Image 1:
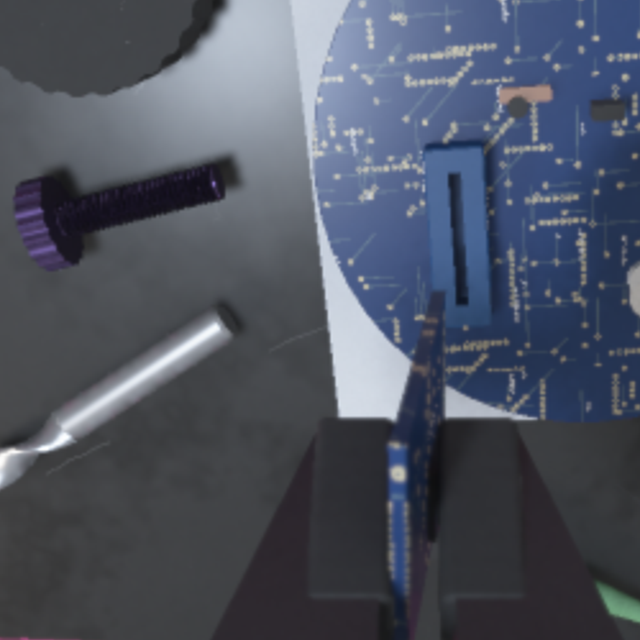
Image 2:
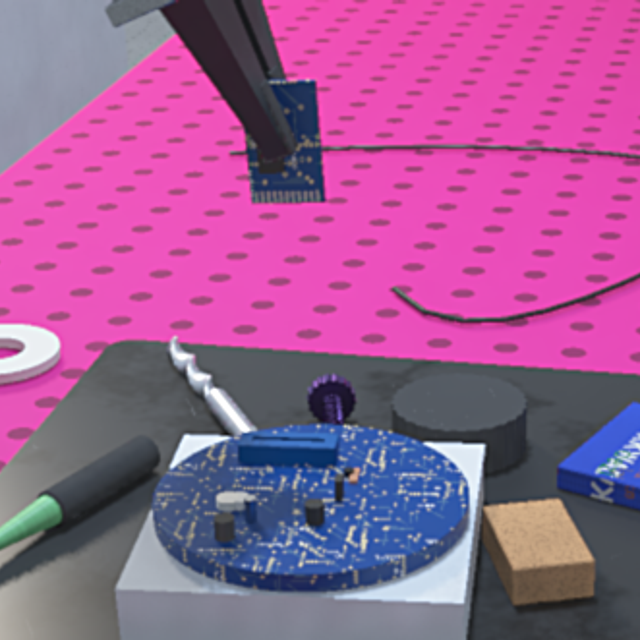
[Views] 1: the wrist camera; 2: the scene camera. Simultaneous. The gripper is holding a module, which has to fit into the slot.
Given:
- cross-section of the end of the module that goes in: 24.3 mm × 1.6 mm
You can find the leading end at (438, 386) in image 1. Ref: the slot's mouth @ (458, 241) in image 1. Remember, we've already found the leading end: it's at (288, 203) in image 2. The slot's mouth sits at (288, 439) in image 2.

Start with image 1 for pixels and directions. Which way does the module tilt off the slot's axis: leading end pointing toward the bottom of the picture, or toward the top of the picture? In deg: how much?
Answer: up, 3.6°
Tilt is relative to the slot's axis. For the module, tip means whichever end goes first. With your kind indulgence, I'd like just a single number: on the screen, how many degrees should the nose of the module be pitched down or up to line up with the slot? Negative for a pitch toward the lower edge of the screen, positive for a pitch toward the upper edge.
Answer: -3.6°
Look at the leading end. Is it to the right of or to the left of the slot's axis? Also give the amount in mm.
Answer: left, 0.9 mm
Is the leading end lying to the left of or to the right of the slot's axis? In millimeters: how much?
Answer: left, 0.9 mm
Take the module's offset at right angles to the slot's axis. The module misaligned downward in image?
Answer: No
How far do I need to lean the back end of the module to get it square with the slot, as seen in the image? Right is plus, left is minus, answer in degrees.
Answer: 3.5°
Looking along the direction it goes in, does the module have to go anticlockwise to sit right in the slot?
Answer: Yes
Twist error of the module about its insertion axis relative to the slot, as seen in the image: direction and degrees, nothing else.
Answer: clockwise 4.4°
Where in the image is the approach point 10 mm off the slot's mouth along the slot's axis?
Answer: (457, 255)
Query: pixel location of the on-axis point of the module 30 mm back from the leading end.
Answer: (409, 515)
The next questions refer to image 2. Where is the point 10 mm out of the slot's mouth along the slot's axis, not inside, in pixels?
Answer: (287, 412)
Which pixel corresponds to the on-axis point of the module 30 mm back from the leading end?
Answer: (280, 107)
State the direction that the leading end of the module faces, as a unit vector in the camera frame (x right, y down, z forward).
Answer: [0.07, 0.89, 0.45]
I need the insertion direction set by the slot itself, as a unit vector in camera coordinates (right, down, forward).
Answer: [0.02, 0.86, 0.52]
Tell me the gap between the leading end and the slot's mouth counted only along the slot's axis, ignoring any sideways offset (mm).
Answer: 83.1 mm
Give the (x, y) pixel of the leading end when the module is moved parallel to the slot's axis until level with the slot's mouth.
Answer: (299, 438)
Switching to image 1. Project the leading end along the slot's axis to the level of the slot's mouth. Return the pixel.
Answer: (454, 221)
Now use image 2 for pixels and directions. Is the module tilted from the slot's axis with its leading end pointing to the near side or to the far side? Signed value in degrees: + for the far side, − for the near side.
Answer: -4.3
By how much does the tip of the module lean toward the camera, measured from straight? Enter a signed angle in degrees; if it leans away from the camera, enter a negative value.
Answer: 4.3°
